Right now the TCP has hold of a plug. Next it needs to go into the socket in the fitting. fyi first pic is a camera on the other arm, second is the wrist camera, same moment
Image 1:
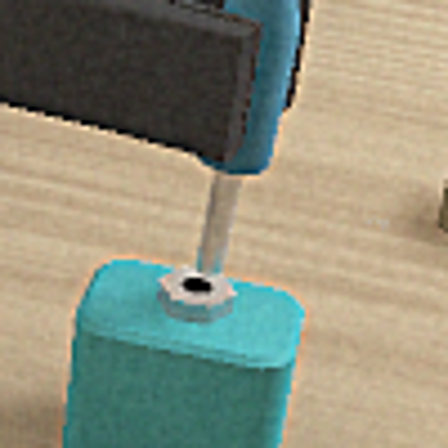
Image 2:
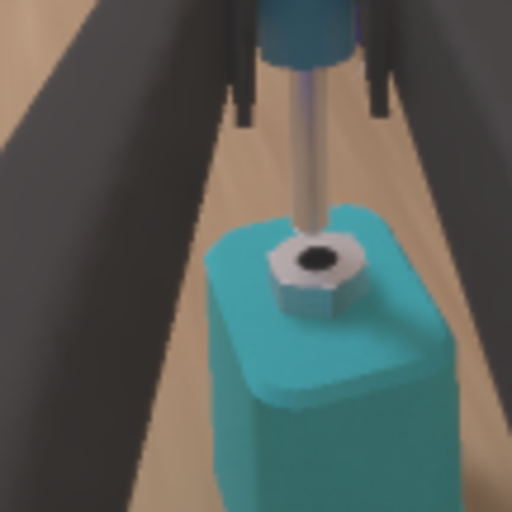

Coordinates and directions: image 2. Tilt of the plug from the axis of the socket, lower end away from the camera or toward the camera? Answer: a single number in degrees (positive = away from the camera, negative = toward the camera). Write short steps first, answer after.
Lower end at [310, 228]
20 mm back along its center line: [306, 31]
If it were straight, that would be at [301, 36]
The difference has a component of 5.4 px away from the camera
At about 4.24 px/mm, that's 5.4 / 4.24 = 1.3 mm
Its back end leans asin(1.3 / 20) = 4° that way, so its lower end points toward the camera
=> -4
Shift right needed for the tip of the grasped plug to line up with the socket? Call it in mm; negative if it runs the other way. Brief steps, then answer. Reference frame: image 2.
Lower end at [310, 228], socket at [317, 259]
Gap along the axis ≈ 2.6 mm
Pushed straight in, it lands at [311, 253]
Its miss has a component of 6.2 px left
Scale that way ≈ 9.78 px/mm
Offset = 6.2 / 9.78 = 0.6 mm
=> 0.6
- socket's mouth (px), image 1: [197, 286]
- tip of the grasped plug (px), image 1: [208, 270]
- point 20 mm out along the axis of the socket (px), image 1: [216, 154]
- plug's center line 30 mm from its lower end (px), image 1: [249, 73]
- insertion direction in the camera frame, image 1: [-0.12, 0.86, 0.49]
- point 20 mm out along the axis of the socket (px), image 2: [309, 65]
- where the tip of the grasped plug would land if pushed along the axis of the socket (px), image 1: [206, 286]
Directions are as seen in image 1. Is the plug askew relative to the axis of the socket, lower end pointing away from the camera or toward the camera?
away
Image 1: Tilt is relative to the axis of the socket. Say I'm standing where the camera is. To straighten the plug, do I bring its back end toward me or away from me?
Away
